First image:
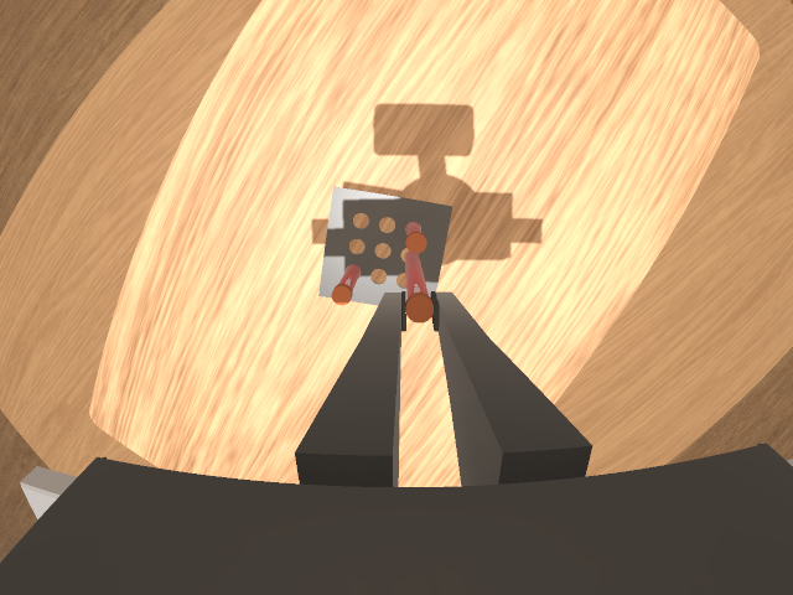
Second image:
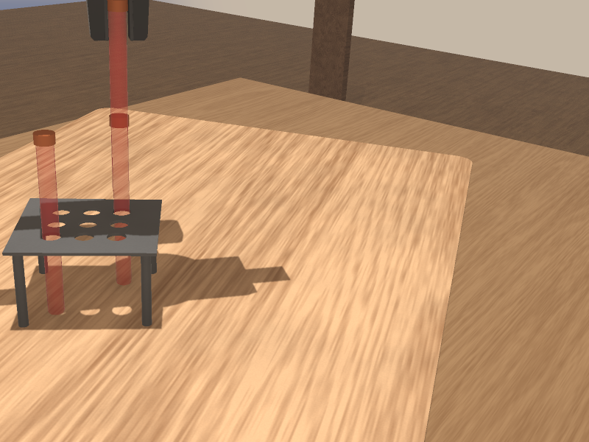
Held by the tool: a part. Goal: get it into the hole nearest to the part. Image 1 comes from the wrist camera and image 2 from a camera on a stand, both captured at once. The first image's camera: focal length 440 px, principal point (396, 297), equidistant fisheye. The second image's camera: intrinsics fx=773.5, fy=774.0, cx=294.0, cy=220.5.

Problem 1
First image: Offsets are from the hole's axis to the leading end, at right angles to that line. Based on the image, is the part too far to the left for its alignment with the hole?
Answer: No

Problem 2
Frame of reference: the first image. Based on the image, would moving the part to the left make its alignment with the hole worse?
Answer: No

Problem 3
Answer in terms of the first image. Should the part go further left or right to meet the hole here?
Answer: left

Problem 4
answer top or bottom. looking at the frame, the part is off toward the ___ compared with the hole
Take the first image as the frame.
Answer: top

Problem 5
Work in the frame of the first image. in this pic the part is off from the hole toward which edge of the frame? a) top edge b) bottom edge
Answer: a
